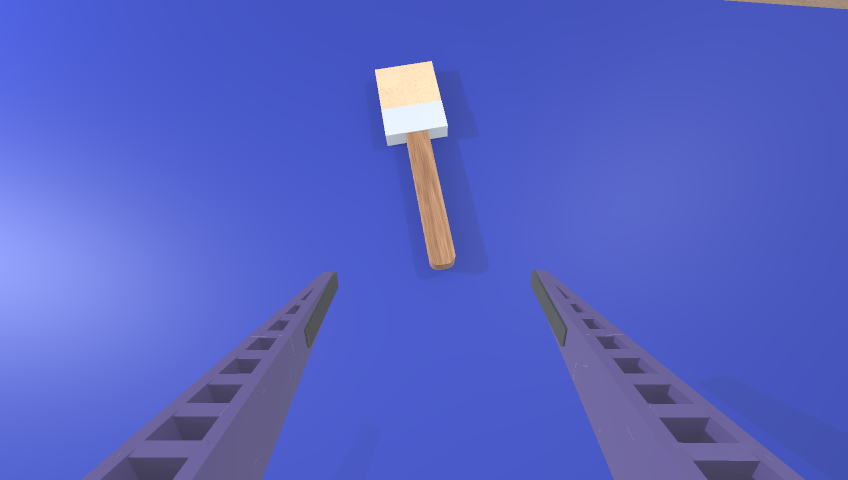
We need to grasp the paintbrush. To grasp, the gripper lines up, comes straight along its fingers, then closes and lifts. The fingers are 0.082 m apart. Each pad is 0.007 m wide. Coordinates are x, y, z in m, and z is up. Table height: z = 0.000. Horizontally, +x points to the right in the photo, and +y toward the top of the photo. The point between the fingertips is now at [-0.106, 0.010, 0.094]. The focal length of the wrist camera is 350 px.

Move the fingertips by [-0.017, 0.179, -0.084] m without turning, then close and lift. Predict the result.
It's held firmly, and lifts cleanly.

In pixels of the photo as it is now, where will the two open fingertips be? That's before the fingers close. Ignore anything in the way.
[362, 97] and [460, 95]

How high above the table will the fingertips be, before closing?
0.010 m
